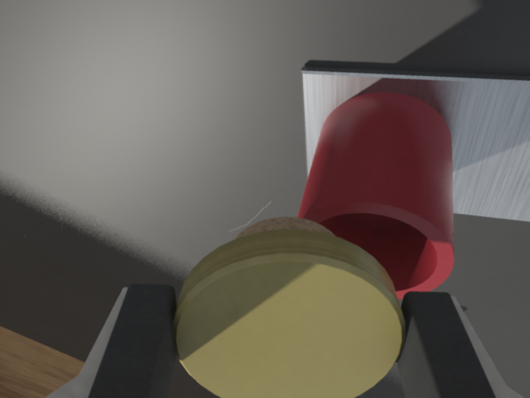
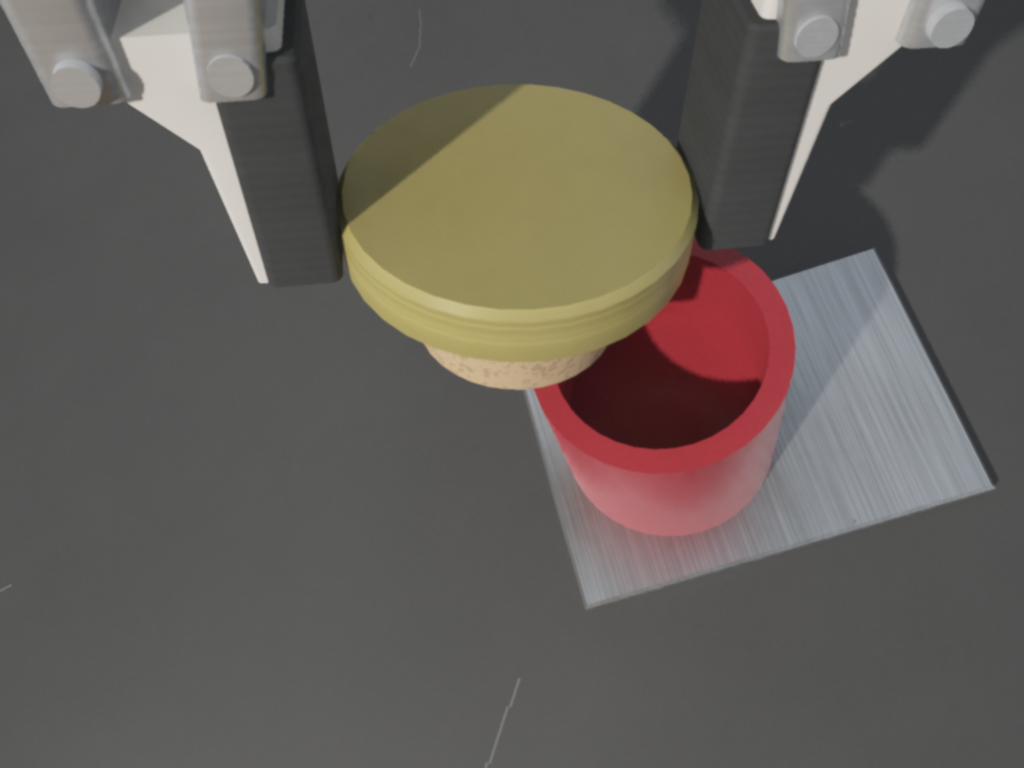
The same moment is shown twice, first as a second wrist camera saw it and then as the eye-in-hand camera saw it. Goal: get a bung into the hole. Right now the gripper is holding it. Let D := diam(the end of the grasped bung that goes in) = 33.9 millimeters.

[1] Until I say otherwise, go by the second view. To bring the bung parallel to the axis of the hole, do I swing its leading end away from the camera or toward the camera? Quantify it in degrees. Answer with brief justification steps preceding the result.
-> If it were straight, the bung would be seen about 28° from end-on
It's seen about 43° from end-on
Its rear end leans 43 - 28 = 15° away from the camera, so its leading end points toward the camera
Answer: Away, 15°
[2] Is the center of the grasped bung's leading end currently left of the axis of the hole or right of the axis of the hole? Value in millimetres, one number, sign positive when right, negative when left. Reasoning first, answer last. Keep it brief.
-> Leading end at (515,311), hole at (657,346)
Gap along the axis ≈ 12.0 mm
Pushed straight in, it lands at (529,343)
Its miss has a component of 122.8 px left
Scale that way ≈ 6.22 px/mm
Offset = 122.8 / 6.22 = 19.7 mm
Answer: -19.7
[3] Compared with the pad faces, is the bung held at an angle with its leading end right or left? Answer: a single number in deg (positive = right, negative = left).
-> 0
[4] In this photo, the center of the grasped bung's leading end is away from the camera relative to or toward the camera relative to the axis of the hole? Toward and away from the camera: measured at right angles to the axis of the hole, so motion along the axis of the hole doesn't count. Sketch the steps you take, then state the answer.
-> The second view: leading end at (515,311), hole at (657,346)
The first view: leading end at (285,266), hole at (368,256)
Let g be the gap along the axis, d the offset away from the second view's camera, and s the offset to the right in the second view
s ≈ -19.7 mm
In the second view it looks 7.7 mm out along the axis: 0.41 g + 0.9 d + 0.15 s = 7.7
In the first view it looks 5.5 mm out along the axis: 0.81 g - 0.59 d + 0.01 s = 5.5
Solving: g = 11.8 mm, d = 6.5 mm
Answer: Away
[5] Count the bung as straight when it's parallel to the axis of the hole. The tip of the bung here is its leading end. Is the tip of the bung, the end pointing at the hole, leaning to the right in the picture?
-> No
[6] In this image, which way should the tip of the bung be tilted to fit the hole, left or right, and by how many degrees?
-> Right, 14 degrees
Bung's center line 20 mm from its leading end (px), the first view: (287,329)
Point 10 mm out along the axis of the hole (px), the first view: (364,288)
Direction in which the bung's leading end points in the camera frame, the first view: [0.01, -0.55, 0.84]
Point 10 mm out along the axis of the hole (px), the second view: (654,319)
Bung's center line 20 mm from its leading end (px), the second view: (516,209)
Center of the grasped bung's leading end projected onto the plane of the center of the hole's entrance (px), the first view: (295,229)
